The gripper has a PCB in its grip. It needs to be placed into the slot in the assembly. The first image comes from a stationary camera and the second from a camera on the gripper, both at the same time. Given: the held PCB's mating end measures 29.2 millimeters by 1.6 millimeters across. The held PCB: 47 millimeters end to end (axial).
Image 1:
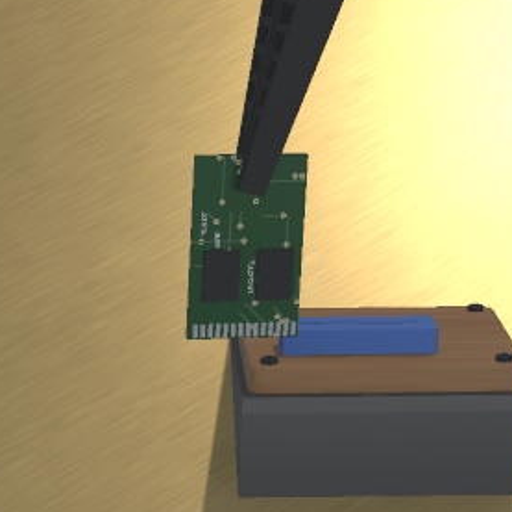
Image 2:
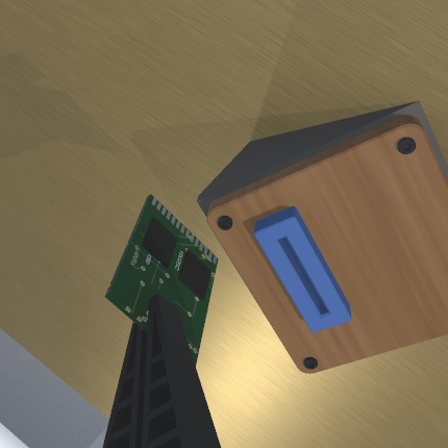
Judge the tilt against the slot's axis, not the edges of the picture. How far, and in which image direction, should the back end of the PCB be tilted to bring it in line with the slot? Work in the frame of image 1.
3° to the left

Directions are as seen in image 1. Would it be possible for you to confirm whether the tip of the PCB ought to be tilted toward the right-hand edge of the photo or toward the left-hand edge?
It ought to be tilted toward the right-hand edge.

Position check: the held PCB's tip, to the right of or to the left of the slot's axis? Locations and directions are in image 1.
Left

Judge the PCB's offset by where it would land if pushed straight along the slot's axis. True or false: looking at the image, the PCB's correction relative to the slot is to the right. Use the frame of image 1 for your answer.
True

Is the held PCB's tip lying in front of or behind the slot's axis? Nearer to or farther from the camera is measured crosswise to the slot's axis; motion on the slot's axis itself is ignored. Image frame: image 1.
In front

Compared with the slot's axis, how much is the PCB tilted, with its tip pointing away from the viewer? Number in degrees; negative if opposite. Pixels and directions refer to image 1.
+1

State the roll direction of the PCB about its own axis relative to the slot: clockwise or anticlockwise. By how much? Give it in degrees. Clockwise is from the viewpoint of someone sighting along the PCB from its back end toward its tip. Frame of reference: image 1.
Anticlockwise, 13°

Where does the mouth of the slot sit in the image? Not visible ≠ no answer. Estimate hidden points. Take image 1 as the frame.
(358,322)

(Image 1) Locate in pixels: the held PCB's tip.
(241,337)

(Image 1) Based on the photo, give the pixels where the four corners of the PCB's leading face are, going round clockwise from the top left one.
(185,338), (295,334), (297,336), (187,340)

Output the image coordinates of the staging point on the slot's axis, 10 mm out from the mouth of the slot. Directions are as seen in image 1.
(359,284)

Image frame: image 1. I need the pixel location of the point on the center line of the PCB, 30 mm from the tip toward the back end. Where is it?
(247,221)

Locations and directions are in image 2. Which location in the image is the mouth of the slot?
(303,278)

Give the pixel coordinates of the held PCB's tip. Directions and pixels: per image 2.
(183,227)

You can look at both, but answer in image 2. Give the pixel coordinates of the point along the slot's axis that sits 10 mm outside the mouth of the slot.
(303,297)

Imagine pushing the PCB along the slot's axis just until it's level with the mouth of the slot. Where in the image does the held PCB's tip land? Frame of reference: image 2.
(184,224)

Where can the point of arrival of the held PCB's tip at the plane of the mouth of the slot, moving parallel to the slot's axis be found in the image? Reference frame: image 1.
(241,345)

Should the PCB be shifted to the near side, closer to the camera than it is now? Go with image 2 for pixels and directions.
No

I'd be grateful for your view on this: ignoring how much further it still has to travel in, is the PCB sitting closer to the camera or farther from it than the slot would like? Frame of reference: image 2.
closer
